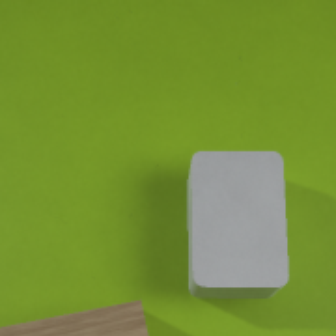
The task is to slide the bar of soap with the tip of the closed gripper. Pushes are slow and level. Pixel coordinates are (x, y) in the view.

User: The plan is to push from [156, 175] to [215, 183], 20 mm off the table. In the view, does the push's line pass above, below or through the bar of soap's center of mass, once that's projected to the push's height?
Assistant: Above it

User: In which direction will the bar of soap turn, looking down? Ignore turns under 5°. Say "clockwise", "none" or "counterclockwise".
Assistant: clockwise
